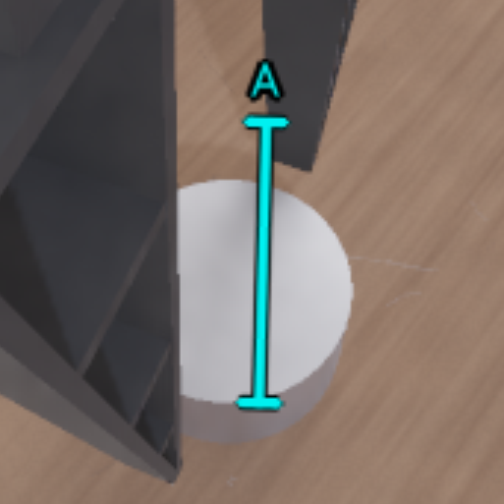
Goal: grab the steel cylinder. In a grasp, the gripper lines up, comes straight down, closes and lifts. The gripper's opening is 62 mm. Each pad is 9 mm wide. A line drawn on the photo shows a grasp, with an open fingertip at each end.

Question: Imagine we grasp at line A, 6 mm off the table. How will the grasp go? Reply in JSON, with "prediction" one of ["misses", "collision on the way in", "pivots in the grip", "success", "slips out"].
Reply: {"prediction": "collision on the way in"}
